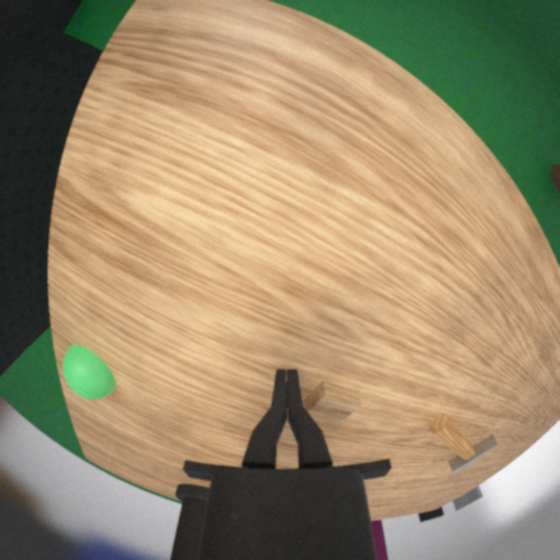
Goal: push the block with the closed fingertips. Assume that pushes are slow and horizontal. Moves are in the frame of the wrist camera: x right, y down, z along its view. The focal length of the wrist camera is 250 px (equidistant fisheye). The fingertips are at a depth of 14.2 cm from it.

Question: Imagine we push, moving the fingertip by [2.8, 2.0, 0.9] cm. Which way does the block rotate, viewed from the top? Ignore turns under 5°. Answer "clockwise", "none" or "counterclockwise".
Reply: clockwise

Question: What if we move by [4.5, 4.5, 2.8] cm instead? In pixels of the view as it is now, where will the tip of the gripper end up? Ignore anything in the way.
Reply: [342, 414]
